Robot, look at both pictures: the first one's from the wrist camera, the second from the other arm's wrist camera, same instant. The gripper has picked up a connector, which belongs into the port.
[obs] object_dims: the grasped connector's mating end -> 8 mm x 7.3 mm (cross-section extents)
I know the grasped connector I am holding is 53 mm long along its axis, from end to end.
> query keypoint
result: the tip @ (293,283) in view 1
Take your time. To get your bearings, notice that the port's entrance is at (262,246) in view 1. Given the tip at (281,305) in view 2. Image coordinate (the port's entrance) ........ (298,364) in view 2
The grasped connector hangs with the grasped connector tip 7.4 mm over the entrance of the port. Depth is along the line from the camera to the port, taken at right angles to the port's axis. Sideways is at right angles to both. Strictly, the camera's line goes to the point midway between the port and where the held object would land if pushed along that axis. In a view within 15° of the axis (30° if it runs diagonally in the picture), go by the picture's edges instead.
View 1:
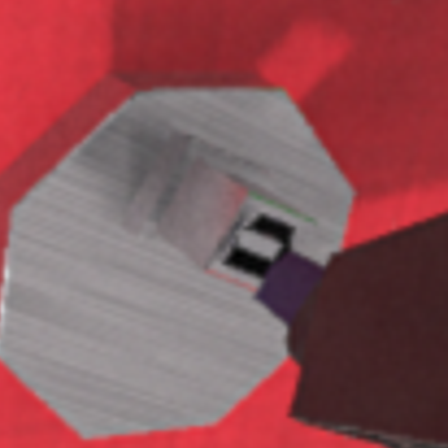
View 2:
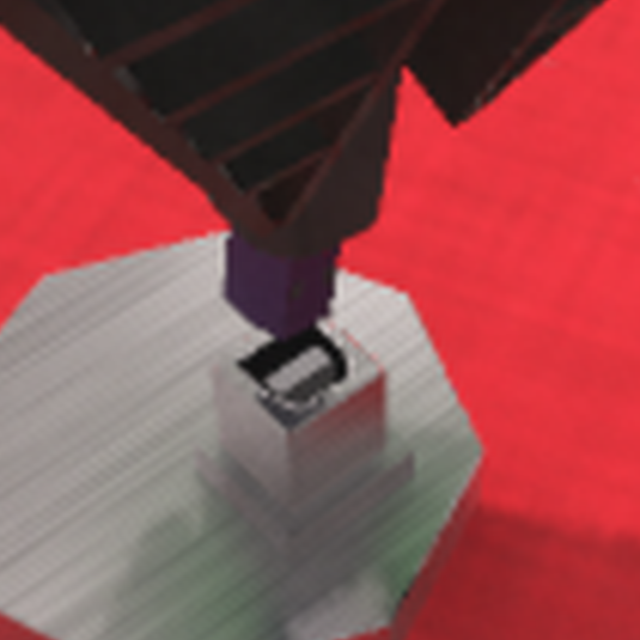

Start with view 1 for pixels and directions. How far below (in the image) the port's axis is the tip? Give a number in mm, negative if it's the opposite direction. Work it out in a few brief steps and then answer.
Tip at (293,283), port at (262,246)
Gap along the axis ≈ 7.4 mm
Pushed straight in, it lands at (258,257)
Its miss has a component of 11.2 px toward the bottom of the picture
Scale that way ≈ 7.94 px/mm
Offset = 11.2 / 7.94 = 1.4 mm
So: 1.4
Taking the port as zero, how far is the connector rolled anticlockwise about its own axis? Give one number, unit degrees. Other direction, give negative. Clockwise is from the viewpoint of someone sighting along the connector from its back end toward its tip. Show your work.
Across its tip, its midline runs from (277,308) to (309,257)
Matched to the port, that would run from (278,308) to (308,257)
So it's rolled about 2° clockwise
So: -2
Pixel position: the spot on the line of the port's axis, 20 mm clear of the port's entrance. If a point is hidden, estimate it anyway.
(365,319)
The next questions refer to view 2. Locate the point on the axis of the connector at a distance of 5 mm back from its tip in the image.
(286,265)
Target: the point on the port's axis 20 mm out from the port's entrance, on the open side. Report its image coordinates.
(290,216)
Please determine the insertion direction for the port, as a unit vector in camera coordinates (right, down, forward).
[-0.04, 0.71, 0.71]
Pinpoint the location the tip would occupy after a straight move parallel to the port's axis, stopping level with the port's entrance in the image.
(285,357)
